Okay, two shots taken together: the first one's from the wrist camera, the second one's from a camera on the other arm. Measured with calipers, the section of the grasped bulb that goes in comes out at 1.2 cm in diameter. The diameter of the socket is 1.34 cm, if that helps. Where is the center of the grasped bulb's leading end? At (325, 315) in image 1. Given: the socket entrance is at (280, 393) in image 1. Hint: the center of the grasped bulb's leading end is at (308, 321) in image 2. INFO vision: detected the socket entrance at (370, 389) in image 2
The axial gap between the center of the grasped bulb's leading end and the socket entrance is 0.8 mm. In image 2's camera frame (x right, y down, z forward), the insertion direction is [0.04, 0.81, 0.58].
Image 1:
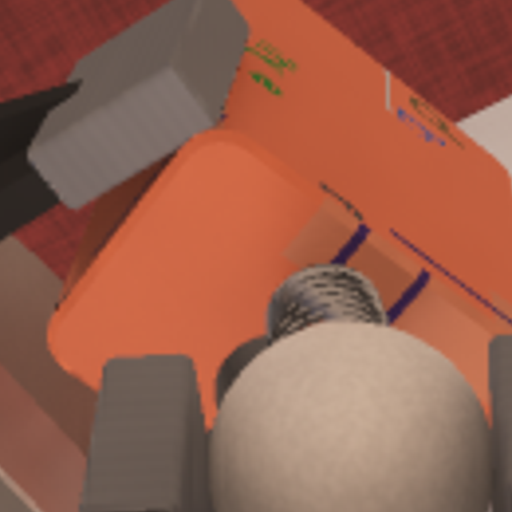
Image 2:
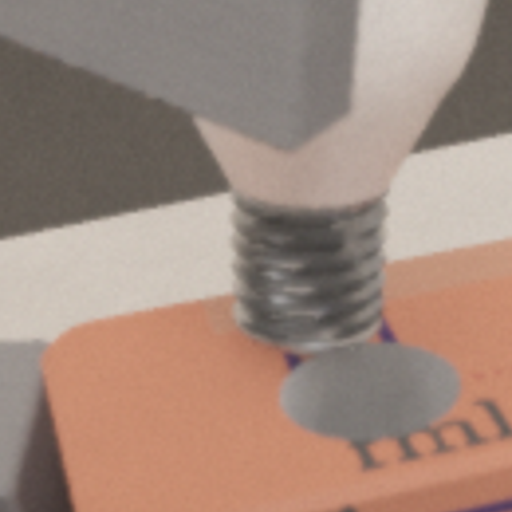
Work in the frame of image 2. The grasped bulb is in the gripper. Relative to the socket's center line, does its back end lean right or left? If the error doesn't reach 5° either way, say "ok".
right
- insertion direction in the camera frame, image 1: [-0.04, -0.54, 0.84]
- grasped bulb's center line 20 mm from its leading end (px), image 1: (344, 424)
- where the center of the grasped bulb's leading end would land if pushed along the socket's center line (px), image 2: (309, 330)
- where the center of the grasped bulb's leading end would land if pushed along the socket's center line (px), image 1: (325, 311)
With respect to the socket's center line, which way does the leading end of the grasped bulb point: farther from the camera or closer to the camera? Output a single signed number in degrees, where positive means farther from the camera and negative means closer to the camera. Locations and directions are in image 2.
-3
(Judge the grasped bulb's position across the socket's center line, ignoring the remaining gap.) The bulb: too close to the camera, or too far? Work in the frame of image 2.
Too far
